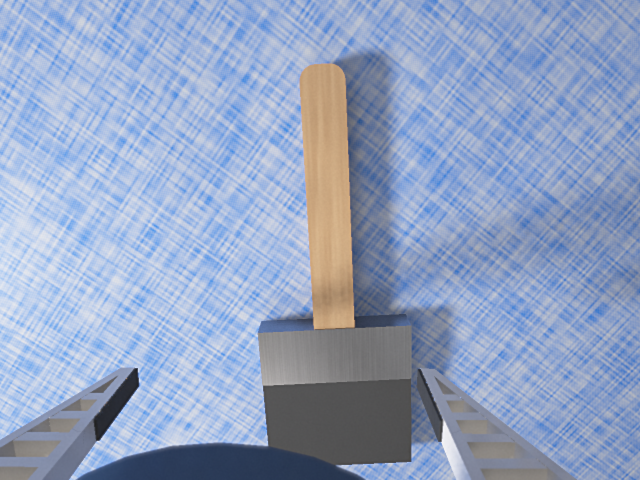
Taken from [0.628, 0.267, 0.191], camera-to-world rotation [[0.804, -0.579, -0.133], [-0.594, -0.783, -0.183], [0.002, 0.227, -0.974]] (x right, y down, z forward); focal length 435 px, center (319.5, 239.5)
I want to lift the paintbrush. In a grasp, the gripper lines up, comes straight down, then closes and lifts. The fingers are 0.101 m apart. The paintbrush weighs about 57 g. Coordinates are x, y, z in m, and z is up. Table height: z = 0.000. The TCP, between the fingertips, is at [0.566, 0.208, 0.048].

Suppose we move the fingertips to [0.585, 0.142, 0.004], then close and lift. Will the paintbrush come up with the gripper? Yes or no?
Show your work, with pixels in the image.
Open fingertips: [296, 406] and [504, 407]
Their height above the table: 0.004 m
Way in: a finger hits the paintbrush at [293, 410].
Answer: No
